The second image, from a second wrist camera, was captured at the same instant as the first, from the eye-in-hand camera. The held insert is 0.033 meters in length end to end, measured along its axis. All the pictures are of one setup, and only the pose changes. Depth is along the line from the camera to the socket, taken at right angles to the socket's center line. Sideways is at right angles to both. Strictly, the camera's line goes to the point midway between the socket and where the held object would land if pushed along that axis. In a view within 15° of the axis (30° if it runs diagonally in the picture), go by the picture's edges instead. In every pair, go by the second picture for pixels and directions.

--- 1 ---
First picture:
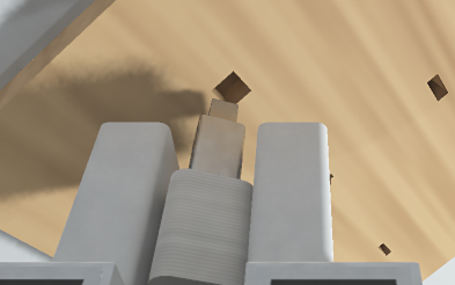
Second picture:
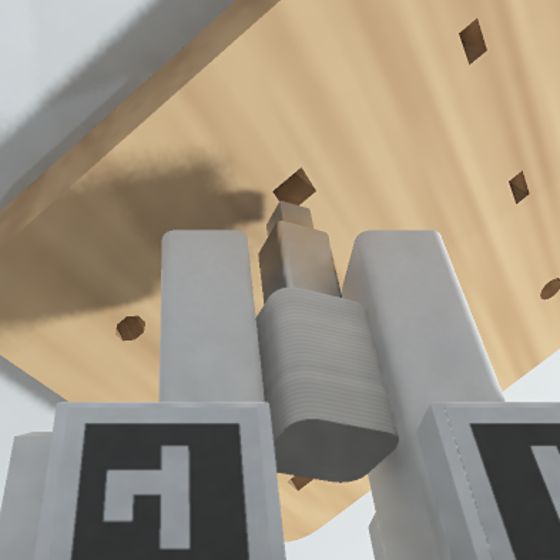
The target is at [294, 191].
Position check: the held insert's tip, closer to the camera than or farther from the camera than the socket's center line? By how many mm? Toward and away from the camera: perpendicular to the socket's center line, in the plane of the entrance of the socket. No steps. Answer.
closer, 0.4 mm
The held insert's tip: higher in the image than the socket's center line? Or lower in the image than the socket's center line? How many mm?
lower, 2.8 mm
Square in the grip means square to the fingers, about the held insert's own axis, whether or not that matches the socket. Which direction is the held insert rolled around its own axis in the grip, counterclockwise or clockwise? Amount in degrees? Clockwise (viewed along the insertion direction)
clockwise, 18.2°
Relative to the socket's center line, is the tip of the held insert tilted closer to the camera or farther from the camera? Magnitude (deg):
farther, 6.7°

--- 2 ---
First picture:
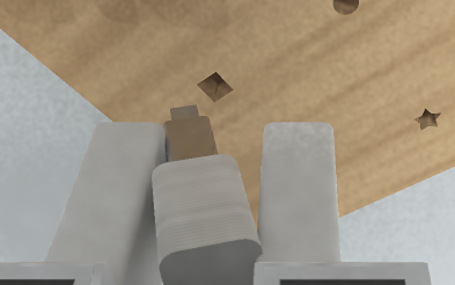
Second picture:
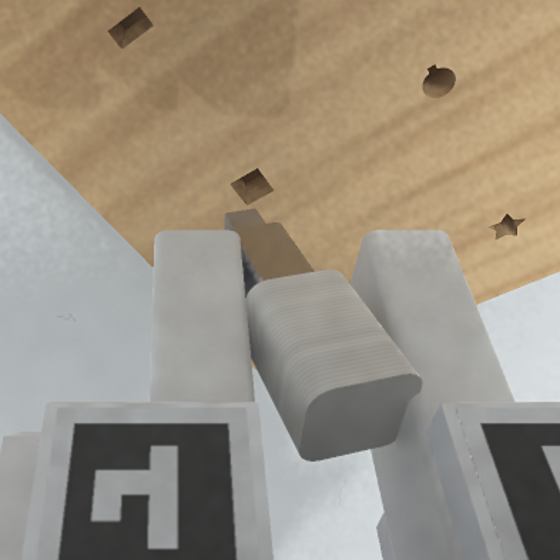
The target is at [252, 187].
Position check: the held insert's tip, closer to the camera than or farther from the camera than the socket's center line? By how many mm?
closer, 3.7 mm
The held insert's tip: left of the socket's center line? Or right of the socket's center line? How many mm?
left, 2.1 mm
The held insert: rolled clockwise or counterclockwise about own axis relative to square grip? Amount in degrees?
counterclockwise, 0.6°
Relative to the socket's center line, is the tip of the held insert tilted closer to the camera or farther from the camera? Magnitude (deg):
farther, 3.9°

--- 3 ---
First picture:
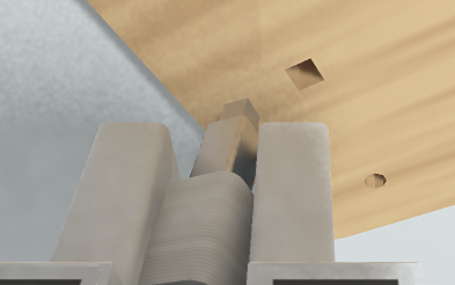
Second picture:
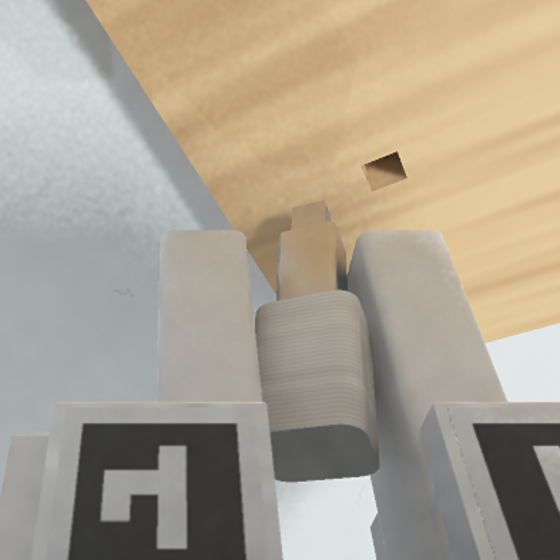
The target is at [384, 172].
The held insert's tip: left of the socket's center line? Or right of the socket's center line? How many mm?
left, 9.5 mm
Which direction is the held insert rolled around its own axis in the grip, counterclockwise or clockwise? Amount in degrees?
counterclockwise, 24.2°
